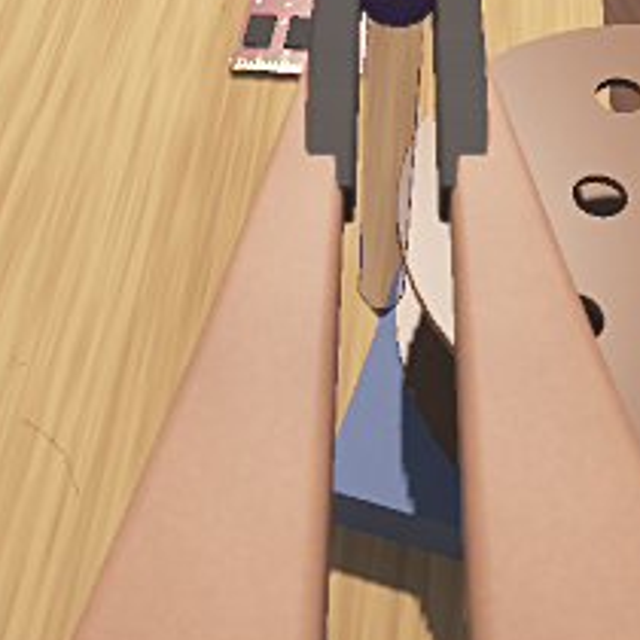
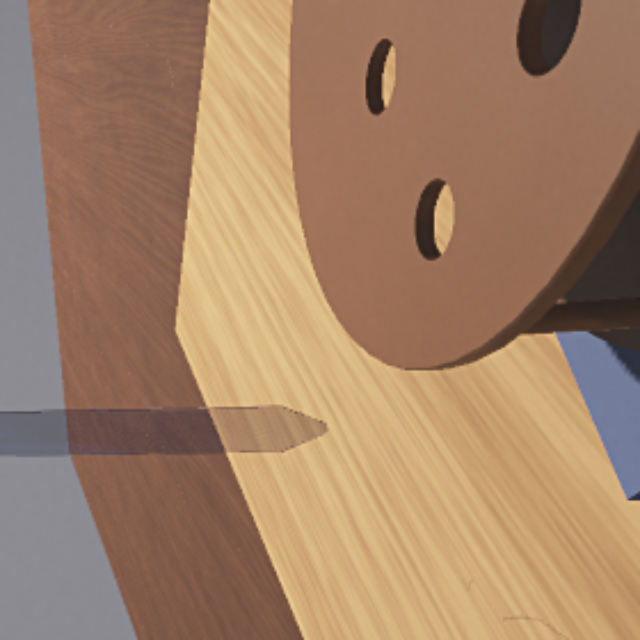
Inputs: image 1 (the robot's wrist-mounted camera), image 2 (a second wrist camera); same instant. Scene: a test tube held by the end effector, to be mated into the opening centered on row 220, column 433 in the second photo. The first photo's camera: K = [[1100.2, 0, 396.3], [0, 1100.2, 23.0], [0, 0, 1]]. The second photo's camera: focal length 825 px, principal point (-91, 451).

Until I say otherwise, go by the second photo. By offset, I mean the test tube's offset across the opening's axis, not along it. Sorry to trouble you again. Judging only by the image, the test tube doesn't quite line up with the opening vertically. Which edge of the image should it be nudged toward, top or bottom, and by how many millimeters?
Top, 35.4 mm
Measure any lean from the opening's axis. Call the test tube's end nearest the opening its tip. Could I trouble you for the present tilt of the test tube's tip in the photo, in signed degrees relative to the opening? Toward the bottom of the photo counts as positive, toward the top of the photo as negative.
+2°
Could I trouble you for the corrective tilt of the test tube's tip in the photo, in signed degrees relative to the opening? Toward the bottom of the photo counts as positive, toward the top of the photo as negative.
-2°
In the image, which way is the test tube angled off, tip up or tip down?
Tip down
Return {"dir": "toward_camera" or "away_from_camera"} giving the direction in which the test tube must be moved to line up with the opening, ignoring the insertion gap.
{"dir": "toward_camera"}
